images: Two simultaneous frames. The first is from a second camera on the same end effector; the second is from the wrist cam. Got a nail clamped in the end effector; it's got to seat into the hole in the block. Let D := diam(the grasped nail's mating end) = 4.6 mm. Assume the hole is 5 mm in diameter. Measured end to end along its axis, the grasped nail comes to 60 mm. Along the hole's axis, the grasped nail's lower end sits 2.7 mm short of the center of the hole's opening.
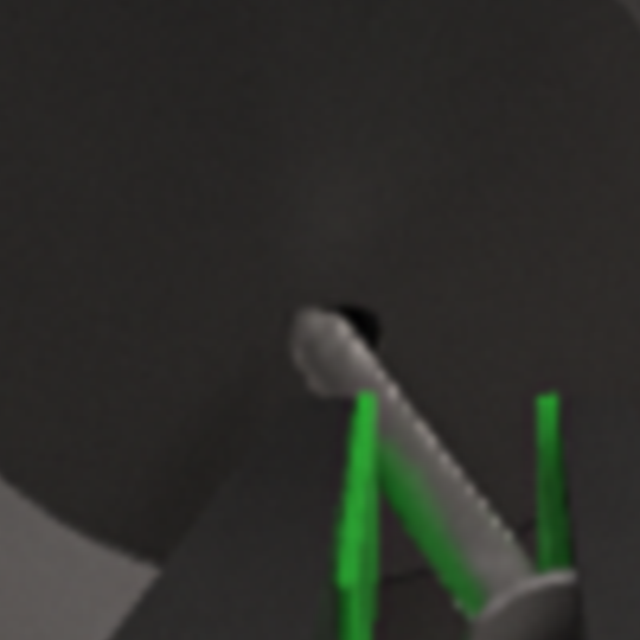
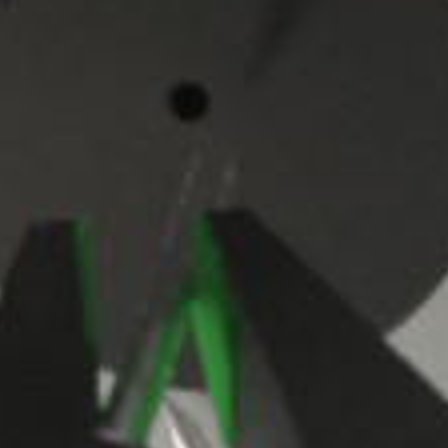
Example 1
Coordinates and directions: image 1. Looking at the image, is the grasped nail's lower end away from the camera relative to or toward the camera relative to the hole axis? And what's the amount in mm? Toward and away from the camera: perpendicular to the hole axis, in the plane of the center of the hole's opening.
3.5 mm toward
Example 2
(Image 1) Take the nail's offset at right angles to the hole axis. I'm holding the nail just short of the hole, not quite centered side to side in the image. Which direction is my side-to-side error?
Leftward.
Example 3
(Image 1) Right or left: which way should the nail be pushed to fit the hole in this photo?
It should be pushed to the right.
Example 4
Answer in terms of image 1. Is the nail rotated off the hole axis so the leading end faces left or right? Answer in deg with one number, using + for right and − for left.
-11
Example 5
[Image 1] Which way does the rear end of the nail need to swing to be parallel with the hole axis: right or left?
left
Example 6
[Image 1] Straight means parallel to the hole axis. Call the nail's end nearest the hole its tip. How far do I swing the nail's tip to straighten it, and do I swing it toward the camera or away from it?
5°, toward the camera
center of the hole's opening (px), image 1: (349, 335)
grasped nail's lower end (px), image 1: (300, 313)
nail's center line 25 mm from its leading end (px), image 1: (382, 429)
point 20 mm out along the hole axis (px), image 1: (362, 456)
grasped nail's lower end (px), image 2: (223, 136)
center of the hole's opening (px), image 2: (189, 102)
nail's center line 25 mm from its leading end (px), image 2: (184, 253)
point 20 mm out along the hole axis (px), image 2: (192, 171)
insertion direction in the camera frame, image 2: [0.12, -0.31, 0.94]
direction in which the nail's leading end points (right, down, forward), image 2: [0.29, -0.41, 0.87]
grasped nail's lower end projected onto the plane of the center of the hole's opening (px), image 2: (222, 127)
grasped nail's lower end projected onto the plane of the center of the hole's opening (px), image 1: (299, 299)
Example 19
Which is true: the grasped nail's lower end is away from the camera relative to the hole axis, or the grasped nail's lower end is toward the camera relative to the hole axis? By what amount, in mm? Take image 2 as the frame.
3.5 mm away
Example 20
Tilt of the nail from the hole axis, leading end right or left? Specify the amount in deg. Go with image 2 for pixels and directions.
11 deg right
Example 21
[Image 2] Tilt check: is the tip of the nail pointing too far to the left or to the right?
right
